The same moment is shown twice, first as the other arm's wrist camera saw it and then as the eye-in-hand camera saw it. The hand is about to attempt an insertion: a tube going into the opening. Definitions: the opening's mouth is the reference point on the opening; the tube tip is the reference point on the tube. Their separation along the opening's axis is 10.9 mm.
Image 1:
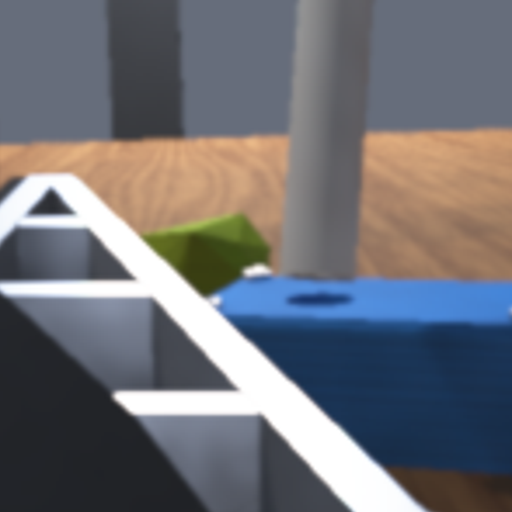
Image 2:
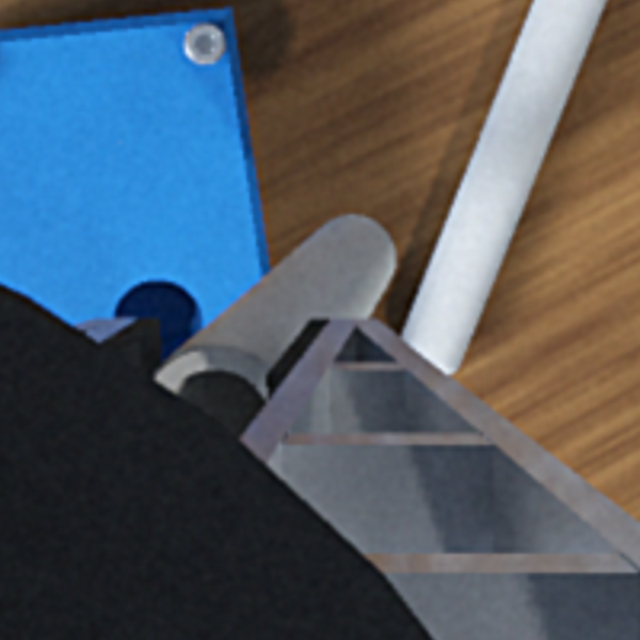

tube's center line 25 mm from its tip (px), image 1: [326, 150]
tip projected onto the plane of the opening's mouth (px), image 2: [342, 250]

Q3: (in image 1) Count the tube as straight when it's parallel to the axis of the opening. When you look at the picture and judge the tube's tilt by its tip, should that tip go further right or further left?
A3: The tip should go further right.

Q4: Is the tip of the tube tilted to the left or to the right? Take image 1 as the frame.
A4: The tip is tilted to the left.
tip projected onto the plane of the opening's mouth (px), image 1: [318, 333]
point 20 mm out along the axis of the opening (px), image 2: [162, 343]
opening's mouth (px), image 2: [158, 323]

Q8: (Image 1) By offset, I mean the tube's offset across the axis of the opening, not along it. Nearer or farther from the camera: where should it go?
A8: farther
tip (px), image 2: [352, 257]
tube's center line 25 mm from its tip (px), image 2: [334, 279]
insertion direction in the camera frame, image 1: [0.03, 0.99, 0.14]
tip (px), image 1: [317, 278]

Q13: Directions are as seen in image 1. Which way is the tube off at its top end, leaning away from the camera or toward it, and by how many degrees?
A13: Away from the camera, 15°

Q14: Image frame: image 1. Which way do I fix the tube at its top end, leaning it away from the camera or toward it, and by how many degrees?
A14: Toward the camera, 15°
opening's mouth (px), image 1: [319, 299]
